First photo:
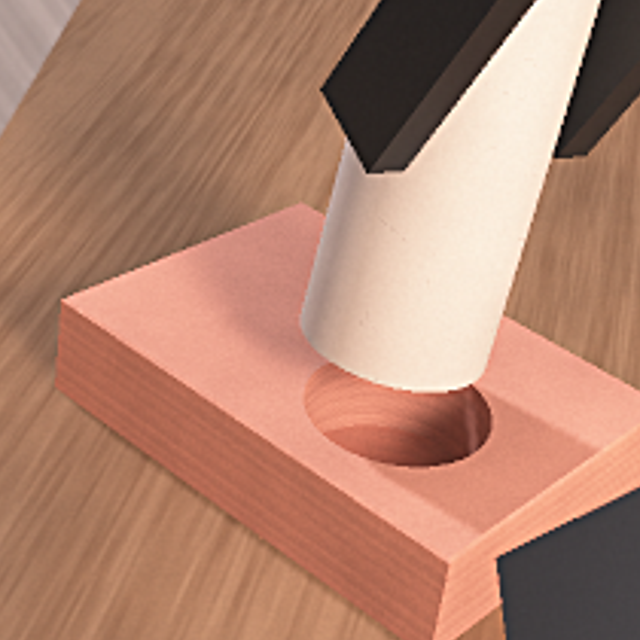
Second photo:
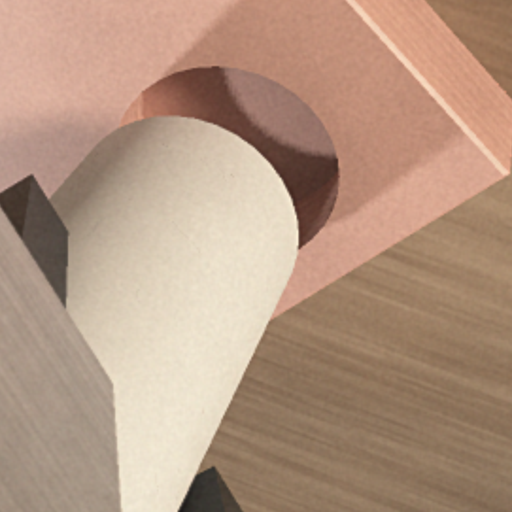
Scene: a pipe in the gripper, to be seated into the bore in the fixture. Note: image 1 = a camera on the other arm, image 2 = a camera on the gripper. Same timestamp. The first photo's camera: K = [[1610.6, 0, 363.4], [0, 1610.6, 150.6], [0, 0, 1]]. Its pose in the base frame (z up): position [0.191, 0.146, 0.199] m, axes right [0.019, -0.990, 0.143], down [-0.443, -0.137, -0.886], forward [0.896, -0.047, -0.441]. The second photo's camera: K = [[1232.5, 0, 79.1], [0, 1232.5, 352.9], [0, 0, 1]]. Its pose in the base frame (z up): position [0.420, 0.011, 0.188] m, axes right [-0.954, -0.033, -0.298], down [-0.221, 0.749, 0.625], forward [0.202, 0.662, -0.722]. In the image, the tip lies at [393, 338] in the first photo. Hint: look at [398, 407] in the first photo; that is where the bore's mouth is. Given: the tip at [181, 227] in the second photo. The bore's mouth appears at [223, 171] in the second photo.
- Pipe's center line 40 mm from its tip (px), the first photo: [447, 147]
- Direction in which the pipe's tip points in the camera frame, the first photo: [-0.24, 0.90, 0.37]
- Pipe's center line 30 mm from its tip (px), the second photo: [115, 328]
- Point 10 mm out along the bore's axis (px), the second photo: [209, 205]
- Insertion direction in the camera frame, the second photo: [0.30, -0.62, 0.72]
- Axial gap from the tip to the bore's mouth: 13 mm
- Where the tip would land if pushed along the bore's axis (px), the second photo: [200, 183]
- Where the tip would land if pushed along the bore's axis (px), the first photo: [383, 394]
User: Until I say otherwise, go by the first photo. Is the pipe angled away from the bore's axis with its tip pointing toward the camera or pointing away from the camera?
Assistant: Toward
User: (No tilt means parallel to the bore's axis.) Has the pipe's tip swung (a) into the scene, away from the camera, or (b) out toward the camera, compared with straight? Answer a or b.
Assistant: b
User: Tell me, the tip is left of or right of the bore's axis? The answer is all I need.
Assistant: Left
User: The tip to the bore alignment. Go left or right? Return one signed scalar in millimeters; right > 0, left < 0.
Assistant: 3
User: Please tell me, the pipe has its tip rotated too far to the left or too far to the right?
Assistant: Too far to the left.
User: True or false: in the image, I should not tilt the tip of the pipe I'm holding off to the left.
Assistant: True
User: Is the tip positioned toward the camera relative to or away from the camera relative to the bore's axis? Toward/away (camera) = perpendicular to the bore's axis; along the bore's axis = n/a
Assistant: Away
